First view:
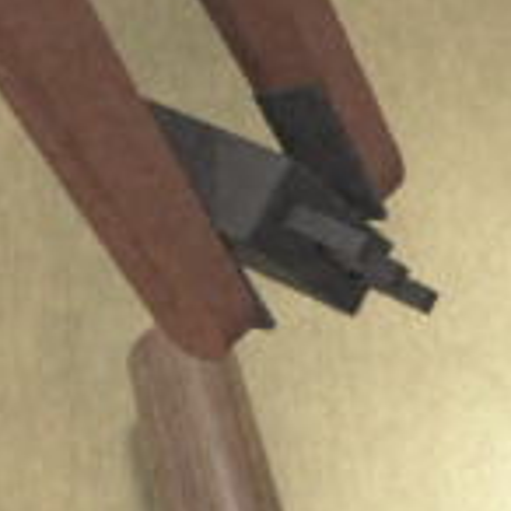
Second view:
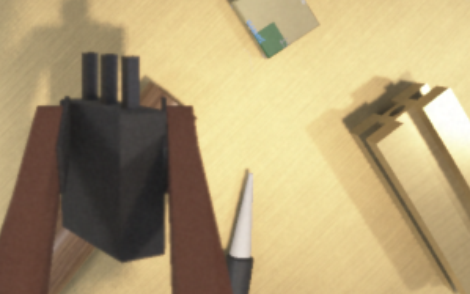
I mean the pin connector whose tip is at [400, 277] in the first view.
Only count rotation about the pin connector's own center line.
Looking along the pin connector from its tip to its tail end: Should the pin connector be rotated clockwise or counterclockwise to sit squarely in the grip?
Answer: clockwise
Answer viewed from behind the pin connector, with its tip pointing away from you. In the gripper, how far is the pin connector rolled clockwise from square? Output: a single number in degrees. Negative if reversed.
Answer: 30
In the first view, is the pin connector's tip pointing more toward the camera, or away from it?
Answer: toward
